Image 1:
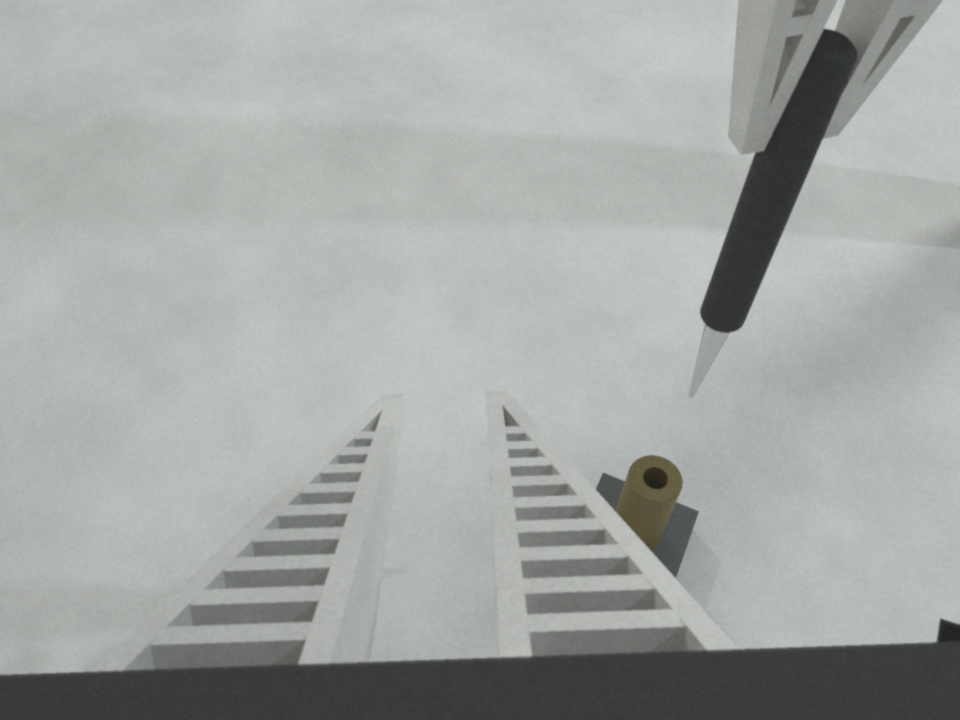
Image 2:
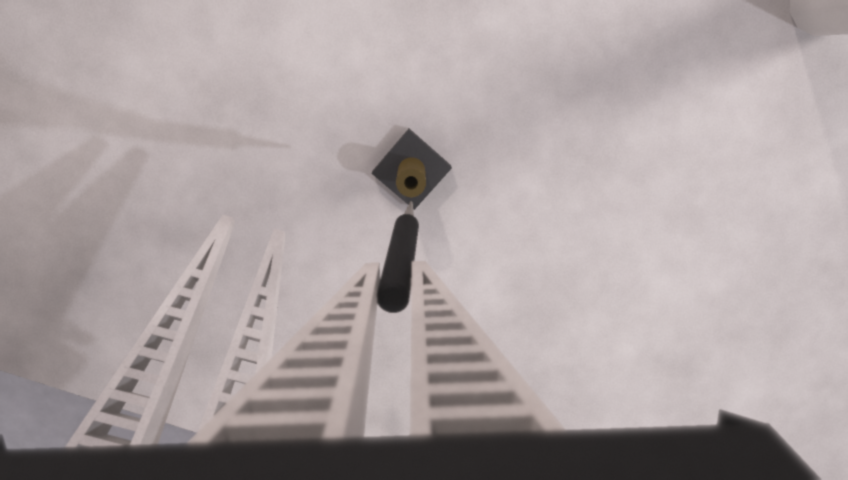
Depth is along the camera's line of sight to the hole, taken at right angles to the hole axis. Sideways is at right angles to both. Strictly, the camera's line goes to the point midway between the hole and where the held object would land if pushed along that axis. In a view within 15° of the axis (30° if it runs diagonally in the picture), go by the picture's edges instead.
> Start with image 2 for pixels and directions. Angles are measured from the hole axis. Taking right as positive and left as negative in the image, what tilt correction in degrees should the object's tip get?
-2°
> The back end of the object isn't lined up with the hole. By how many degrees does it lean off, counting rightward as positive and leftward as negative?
-2°
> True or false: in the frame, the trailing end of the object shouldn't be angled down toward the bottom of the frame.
True
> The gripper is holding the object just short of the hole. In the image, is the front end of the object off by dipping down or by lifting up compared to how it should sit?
up
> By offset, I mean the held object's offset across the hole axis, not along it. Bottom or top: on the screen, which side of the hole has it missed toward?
bottom
